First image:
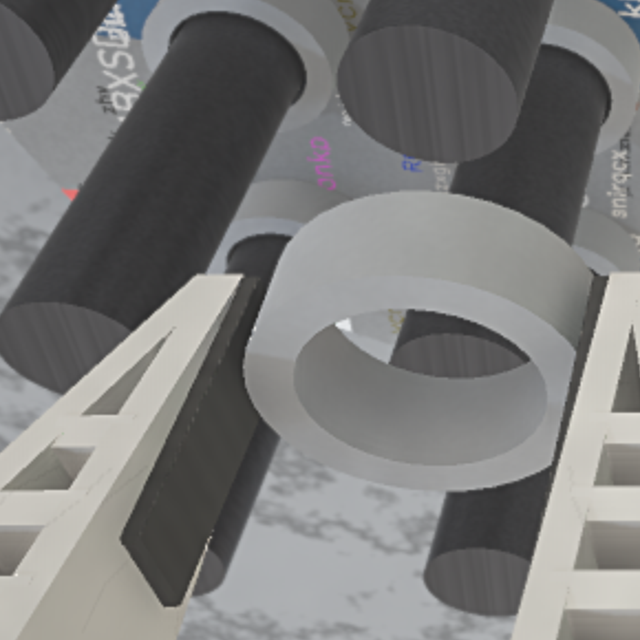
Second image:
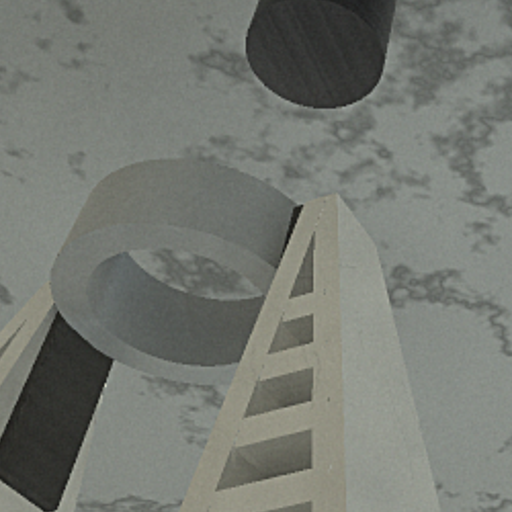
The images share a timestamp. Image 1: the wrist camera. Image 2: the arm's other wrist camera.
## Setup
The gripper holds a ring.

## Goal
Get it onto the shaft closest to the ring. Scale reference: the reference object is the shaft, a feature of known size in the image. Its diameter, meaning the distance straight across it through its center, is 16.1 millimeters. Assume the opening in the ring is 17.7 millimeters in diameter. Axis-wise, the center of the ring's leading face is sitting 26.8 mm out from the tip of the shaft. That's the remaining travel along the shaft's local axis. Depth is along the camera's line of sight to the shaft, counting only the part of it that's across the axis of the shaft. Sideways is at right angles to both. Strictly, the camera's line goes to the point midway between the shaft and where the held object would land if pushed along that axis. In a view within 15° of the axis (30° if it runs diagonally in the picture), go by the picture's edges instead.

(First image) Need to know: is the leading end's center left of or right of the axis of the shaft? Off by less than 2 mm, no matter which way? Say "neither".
right
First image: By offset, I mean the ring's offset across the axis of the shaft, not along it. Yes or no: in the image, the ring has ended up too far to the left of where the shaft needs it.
No
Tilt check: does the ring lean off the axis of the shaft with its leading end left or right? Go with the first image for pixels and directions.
left
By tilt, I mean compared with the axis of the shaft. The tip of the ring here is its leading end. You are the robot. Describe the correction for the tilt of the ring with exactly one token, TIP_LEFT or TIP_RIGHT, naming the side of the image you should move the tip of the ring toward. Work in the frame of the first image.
TIP_RIGHT
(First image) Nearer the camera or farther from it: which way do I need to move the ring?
Farther from it.
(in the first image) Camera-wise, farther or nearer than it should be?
Nearer
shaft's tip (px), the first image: (428, 97)
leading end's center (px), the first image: (444, 304)
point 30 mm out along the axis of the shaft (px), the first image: (331, 345)
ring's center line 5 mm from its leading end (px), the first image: (432, 353)
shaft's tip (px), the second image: (315, 55)
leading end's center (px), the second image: (207, 244)
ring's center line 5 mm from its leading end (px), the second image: (193, 281)
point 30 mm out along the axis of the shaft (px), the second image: (264, 239)
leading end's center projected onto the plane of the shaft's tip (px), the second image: (261, 82)
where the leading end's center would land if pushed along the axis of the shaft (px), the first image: (514, 87)
